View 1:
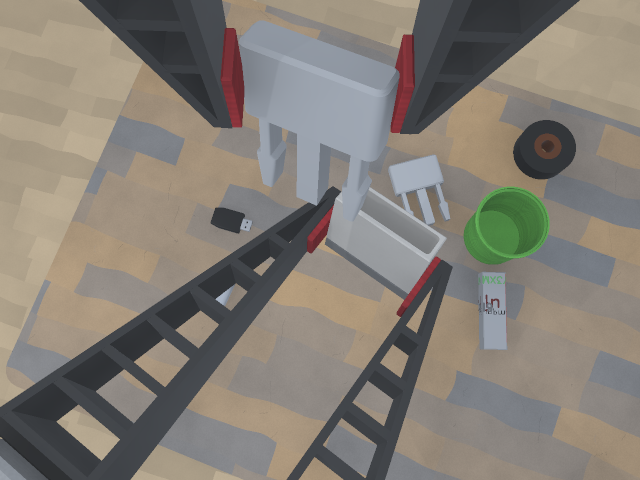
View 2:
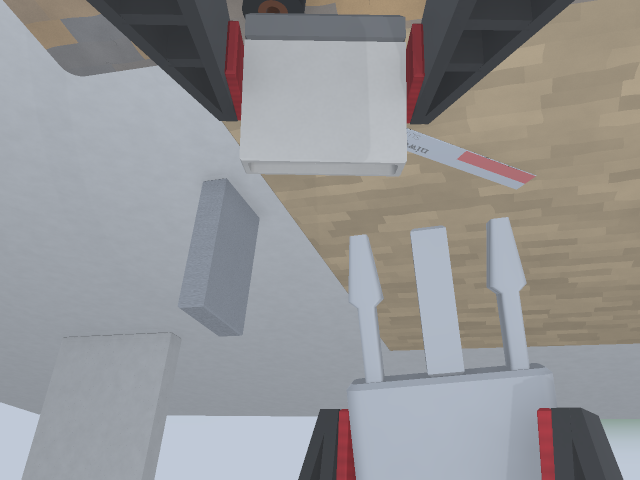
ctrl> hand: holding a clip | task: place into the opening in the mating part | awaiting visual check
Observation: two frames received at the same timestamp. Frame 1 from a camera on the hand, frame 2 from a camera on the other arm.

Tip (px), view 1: (312, 193)
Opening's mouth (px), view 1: (391, 217)
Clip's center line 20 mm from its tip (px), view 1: (314, 143)
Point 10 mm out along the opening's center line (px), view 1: (398, 201)
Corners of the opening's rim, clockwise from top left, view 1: (355, 181), (441, 238), (428, 255), (342, 197)
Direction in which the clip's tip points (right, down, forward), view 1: [-0.04, 0.55, 0.83]
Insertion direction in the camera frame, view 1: [-0.10, 0.44, 0.89]
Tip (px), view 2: (427, 229)
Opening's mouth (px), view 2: (323, 168)
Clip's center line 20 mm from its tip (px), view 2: (441, 340)
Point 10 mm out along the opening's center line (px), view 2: (322, 214)
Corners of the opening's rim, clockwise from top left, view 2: (247, 162), (399, 164), (394, 175), (251, 172)
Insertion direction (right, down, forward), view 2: [0.02, -0.98, 0.18]
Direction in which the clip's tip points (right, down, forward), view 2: [-0.10, -0.99, 0.11]
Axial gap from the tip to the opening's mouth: 16 mm
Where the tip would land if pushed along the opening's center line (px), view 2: (425, 142)
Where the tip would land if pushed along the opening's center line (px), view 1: (307, 221)
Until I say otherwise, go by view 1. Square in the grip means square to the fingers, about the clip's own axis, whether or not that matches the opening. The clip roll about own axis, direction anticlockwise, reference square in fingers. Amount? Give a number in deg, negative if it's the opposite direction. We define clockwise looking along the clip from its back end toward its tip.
-26
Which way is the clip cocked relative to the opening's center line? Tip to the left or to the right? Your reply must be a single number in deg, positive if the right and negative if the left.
+5
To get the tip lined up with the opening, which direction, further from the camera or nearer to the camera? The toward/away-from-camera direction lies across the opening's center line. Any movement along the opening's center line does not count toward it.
Further
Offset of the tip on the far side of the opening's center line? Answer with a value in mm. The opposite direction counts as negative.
-10
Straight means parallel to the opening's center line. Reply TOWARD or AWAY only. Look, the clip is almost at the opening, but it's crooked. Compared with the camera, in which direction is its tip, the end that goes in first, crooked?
TOWARD
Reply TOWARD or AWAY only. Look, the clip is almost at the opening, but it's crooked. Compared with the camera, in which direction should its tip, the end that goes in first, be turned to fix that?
AWAY
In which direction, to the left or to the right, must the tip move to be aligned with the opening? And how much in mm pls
24 mm right
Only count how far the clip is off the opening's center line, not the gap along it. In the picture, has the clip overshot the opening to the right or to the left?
It has overshot to the left.
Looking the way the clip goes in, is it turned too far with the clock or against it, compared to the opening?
Against it
